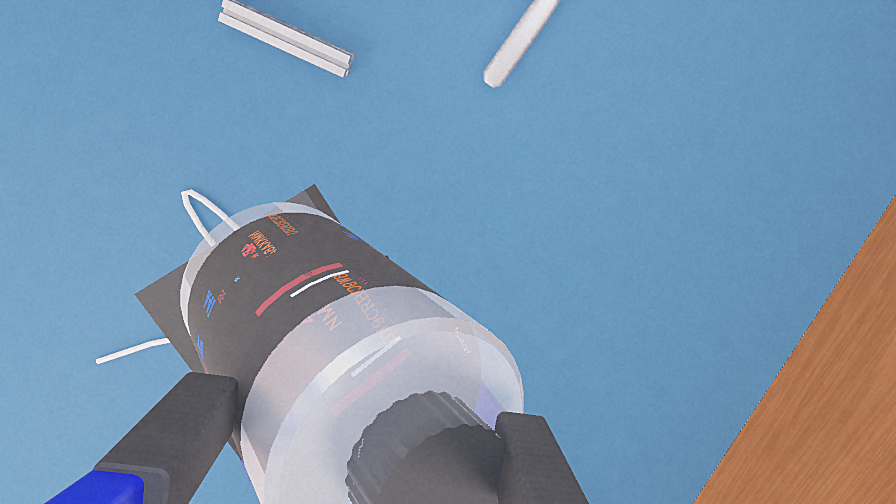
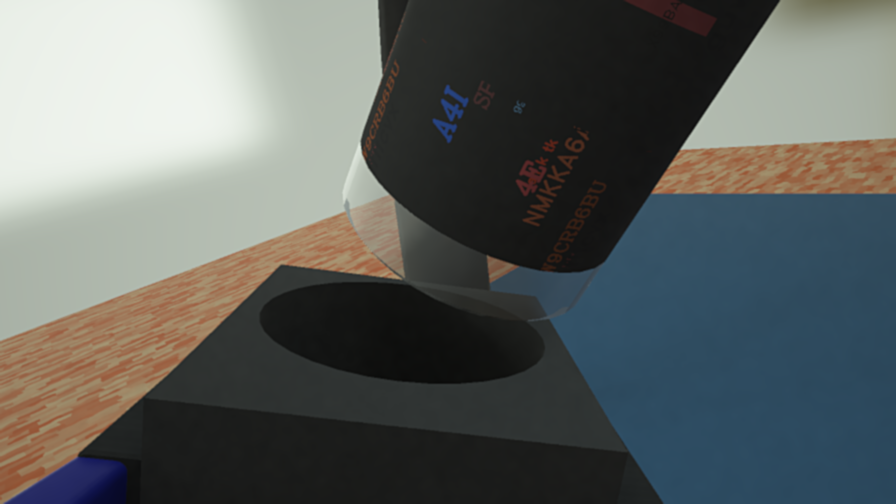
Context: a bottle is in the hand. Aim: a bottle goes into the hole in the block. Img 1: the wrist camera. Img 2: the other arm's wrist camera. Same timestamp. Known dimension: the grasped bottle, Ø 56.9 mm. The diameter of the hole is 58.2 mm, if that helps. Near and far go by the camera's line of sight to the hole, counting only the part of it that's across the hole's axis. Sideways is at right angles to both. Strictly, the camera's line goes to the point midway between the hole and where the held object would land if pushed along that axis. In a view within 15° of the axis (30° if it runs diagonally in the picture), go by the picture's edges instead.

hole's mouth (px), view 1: (276, 321)
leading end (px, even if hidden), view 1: (275, 287)
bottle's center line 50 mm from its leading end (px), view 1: (332, 356)
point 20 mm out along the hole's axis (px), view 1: (267, 338)
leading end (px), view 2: (464, 236)
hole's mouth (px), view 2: (405, 322)
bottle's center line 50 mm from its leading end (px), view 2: (573, 18)
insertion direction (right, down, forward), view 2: [-0.14, 0.97, 0.21]
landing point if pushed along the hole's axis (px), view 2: (453, 310)
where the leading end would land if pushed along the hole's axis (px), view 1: (282, 276)

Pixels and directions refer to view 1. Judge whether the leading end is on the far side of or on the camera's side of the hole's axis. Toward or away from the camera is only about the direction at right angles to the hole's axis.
camera's side

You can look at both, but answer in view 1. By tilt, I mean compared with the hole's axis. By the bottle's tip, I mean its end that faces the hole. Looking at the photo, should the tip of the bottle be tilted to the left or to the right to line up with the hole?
To the right.

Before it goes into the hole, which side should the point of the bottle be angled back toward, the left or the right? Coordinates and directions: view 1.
It should be angled back toward the right.

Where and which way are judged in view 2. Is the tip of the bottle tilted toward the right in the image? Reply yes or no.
no

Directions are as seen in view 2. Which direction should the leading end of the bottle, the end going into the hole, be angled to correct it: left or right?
right
